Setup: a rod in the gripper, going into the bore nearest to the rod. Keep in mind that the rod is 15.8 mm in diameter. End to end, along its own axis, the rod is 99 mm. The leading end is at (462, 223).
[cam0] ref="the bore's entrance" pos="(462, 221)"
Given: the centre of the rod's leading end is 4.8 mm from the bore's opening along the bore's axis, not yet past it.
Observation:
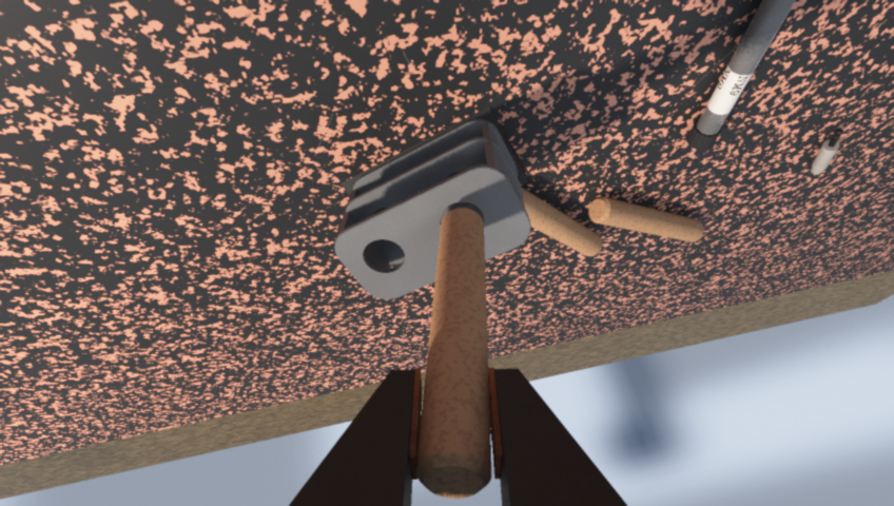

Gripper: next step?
Tilt the rod's back end 2° right, pivoting on its leading end. Shift the rod 1.8 mm to the far side. Then push it straight in.
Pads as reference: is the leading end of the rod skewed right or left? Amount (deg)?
2° right
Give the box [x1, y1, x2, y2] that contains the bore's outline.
[440, 201, 484, 239]
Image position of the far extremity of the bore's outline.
(462, 239)
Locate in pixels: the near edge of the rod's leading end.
(461, 209)
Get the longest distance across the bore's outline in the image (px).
44
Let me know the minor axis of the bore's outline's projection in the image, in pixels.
37
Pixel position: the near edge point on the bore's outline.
(461, 201)
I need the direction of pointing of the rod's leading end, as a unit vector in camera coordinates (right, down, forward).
[0.05, -0.57, 0.82]
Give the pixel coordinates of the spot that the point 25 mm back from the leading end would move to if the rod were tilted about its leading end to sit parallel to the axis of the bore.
(464, 265)
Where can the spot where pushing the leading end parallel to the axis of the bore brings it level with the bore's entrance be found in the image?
(462, 216)
